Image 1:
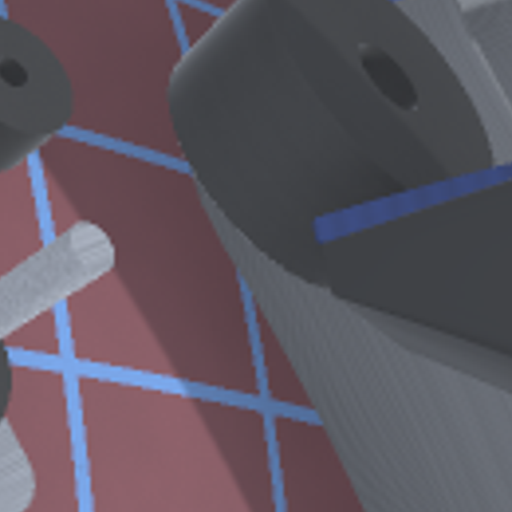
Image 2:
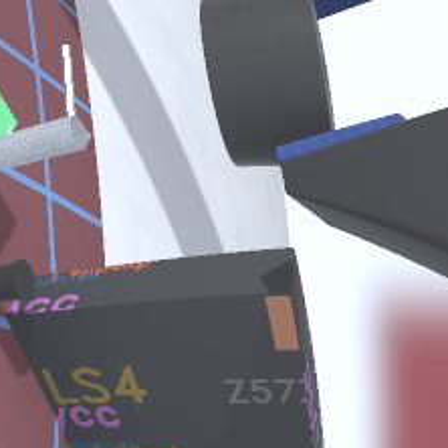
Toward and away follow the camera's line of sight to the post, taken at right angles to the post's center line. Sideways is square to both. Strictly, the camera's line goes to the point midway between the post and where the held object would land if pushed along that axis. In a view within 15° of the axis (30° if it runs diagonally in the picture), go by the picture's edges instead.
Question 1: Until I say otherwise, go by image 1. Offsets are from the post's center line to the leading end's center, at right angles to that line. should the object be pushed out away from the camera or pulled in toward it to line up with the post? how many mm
pulled in toward the camera, 1 mm

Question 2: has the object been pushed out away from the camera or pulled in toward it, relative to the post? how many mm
pushed out away from the camera, 1 mm

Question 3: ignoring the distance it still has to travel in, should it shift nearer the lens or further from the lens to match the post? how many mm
nearer the lens, 1 mm

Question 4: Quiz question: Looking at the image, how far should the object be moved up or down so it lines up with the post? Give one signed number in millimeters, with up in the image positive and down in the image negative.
+3 mm

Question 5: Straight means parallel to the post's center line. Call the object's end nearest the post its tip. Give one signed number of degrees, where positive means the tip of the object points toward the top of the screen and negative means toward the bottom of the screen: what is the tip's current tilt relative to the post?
-7
